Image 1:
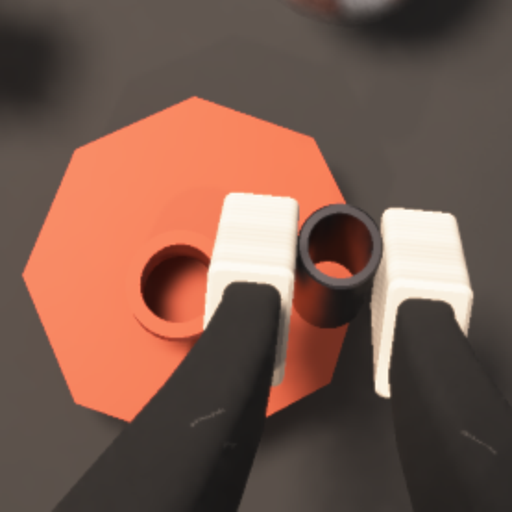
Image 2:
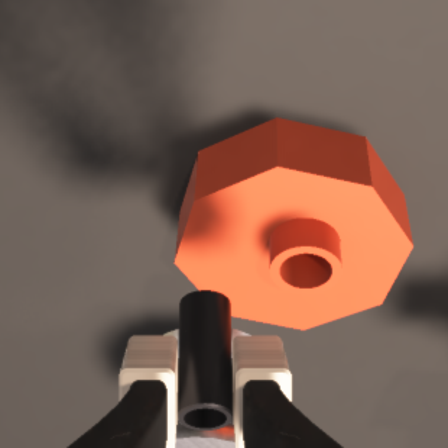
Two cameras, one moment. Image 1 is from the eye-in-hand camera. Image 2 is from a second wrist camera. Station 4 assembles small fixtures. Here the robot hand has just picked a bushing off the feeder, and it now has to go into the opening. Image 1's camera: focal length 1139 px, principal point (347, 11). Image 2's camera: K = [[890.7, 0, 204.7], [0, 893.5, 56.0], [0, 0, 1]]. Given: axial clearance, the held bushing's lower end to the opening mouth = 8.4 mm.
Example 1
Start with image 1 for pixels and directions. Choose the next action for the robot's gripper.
Swing the bushing's rear end 3 deg right and 7 deg toward the bottom of the picture, pivoting on its tip. Move the bushing 17.8 mm left and 1.5 mm toward the top of the picture. Then push it straight in.
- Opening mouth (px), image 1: (179, 283)
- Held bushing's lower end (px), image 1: (327, 290)
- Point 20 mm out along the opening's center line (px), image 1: (176, 261)
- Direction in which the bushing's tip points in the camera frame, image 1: [-0.08, 0.45, 0.89]
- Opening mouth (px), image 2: (305, 271)
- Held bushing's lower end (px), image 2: (205, 304)
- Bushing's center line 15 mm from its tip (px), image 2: (205, 385)
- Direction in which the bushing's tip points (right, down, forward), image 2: [0.00, -0.68, 0.74]
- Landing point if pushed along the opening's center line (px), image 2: (207, 267)
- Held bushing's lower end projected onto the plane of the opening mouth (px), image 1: (320, 297)
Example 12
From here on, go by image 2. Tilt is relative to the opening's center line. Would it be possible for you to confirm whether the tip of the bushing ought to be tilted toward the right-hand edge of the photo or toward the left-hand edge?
It ought to be tilted toward the right-hand edge.
